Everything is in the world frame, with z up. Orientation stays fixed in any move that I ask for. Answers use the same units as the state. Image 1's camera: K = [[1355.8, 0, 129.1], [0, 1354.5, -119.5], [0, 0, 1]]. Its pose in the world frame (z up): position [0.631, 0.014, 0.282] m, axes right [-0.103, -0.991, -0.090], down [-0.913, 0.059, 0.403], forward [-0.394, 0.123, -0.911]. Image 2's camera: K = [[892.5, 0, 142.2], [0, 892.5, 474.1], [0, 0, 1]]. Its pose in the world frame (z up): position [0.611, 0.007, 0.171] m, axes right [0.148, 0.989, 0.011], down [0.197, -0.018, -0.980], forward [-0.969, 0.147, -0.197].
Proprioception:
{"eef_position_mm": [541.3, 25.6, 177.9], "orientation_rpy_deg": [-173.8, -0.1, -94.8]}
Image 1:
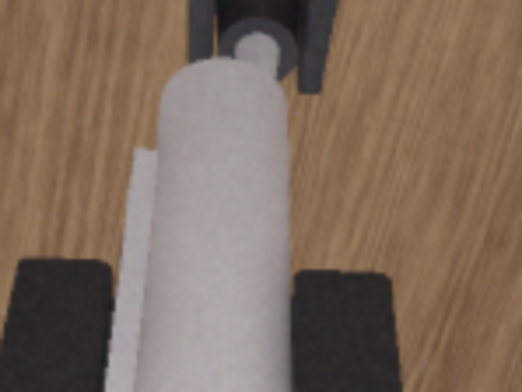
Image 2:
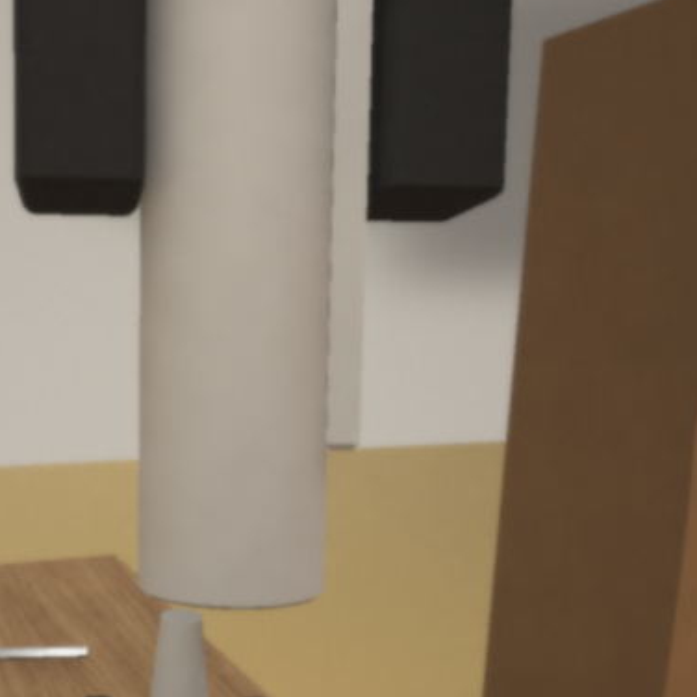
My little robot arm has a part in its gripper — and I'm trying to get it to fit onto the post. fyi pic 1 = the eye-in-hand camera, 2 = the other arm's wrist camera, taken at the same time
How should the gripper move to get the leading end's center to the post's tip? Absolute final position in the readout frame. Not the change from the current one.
[541.0, 21.8, 175.6]
